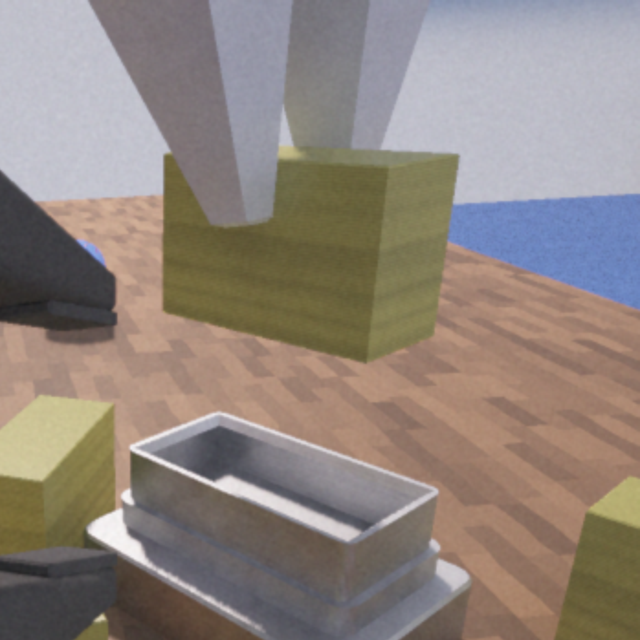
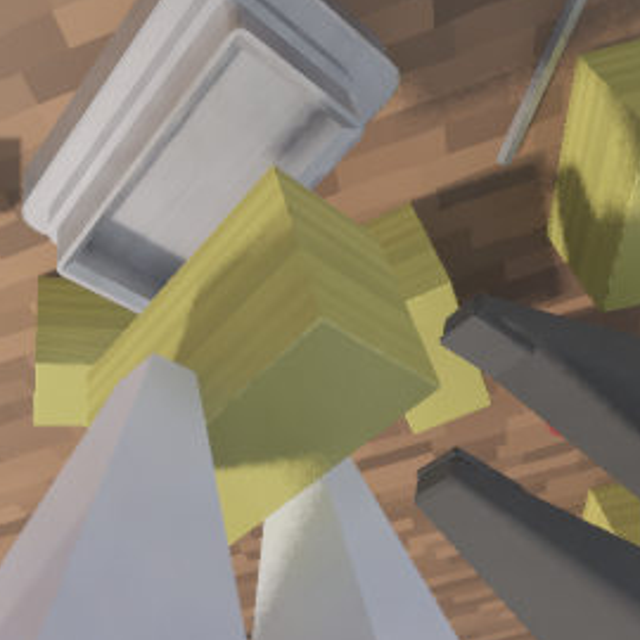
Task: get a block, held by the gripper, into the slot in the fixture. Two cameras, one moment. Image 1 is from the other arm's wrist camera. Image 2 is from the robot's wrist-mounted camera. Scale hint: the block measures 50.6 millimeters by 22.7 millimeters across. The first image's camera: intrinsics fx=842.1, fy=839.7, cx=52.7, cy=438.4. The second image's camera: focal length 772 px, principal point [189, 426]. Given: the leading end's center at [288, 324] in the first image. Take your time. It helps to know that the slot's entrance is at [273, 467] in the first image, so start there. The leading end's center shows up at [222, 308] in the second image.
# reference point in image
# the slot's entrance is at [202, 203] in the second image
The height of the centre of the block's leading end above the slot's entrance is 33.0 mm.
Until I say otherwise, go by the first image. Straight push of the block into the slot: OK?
Yes. It's lined up and straight, so push it straight in.

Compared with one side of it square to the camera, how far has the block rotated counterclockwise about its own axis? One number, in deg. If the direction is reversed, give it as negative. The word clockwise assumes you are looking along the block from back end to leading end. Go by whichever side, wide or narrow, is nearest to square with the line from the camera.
-35.9
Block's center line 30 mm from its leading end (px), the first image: [299, 174]
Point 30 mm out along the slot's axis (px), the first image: [283, 338]
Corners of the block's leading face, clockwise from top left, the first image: [161, 313], [229, 294], [433, 337], [366, 364]
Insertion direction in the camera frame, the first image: [0.04, 0.91, 0.41]
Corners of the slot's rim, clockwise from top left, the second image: [239, 50], [345, 132], [174, 318], [73, 267]
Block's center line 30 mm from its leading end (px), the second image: [248, 443]
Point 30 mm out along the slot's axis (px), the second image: [222, 300]
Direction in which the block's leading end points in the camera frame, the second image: [-0.10, -0.75, 0.65]
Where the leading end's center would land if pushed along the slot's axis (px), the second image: [200, 200]
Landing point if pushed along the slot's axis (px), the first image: [277, 467]
